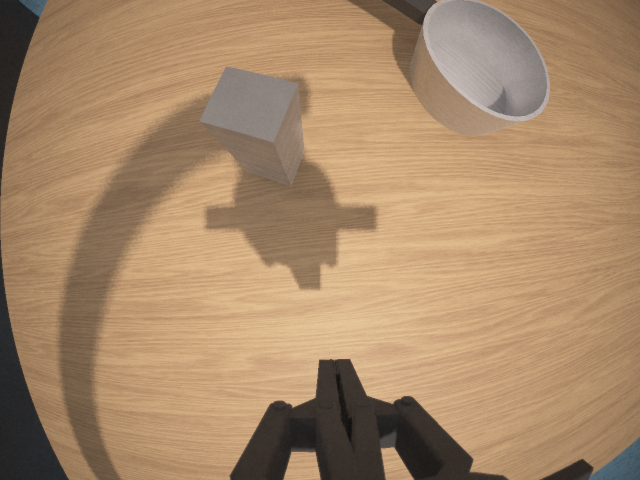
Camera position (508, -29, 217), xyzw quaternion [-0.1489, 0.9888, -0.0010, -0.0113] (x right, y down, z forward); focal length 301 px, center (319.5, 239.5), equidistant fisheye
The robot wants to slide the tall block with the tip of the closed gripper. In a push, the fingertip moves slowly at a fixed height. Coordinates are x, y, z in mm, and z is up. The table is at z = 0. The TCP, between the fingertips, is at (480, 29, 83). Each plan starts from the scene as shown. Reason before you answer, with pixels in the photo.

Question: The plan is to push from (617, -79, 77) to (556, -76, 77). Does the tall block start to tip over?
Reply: Center of mass: (265, 139)
Path: (153, 97) to (248, 120)
The push is 77 mm up, and the edge of the base is 17 mm past the center of mass.
Tipping takes table friction over about 0.2, and most tables have more.
Answer: Yes.

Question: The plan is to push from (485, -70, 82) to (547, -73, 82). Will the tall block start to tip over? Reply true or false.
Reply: Center of mass: (265, 139)
Path: (385, 169) to (261, 127)
The push is 82 mm up, and the edge of the base is 17 mm past the center of mass.
Tipping takes table friction over about 0.2, and most tables have more.
Answer: true
